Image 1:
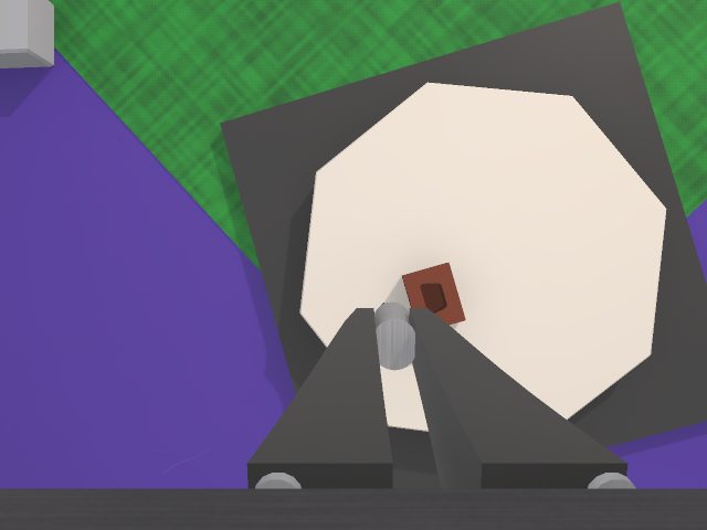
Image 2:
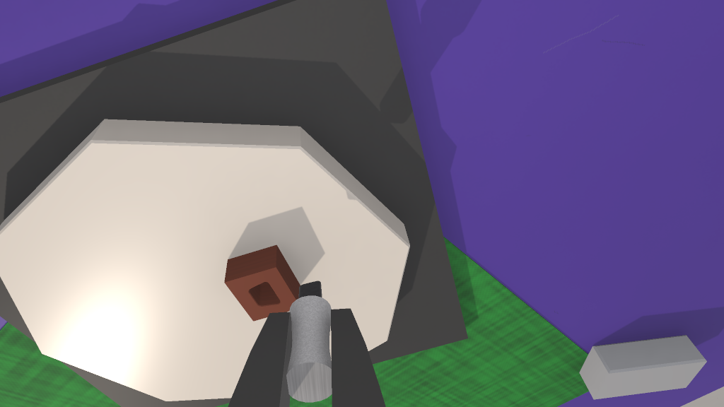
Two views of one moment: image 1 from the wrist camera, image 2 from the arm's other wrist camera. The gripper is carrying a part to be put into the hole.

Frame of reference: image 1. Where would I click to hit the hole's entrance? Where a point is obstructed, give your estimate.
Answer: (434, 297)

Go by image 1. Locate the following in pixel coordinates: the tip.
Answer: (390, 318)

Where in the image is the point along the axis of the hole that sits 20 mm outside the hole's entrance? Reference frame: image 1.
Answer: (440, 301)

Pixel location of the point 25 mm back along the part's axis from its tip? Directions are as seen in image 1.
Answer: (394, 340)

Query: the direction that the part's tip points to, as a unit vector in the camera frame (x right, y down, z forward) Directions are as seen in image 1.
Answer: [0.02, -0.13, 0.99]

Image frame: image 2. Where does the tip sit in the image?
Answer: (310, 294)

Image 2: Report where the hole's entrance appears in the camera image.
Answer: (264, 295)

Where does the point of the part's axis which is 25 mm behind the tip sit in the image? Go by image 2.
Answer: (310, 368)

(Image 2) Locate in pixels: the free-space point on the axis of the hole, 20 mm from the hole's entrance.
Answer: (260, 356)

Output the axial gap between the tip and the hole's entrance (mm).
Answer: 6.2 mm

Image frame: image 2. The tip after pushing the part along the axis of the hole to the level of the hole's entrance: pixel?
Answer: (310, 277)

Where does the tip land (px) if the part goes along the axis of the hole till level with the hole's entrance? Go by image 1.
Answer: (390, 316)

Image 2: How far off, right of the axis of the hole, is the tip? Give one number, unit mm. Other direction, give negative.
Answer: 13.1

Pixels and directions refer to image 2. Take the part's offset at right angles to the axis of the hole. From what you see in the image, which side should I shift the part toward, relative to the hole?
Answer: The left

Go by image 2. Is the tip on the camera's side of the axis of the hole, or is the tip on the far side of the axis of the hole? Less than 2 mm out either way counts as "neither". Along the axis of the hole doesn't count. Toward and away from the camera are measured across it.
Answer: Camera's side

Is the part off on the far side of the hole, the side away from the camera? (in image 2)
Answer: No

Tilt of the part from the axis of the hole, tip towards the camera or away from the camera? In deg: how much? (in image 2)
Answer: Away, 8°

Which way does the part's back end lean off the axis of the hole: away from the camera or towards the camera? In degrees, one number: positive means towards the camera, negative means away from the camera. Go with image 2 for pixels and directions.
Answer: 8

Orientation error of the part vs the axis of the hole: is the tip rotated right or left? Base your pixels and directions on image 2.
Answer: Right

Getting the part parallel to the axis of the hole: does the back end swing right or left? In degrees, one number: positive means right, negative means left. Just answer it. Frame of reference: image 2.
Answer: 2

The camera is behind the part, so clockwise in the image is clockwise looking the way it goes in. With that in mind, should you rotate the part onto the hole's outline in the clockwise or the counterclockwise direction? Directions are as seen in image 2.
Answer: Rotate it in the counterclockwise direction.

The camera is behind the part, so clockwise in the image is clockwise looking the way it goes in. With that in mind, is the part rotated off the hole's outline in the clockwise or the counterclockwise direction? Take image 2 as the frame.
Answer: It's rotated off in the clockwise direction.
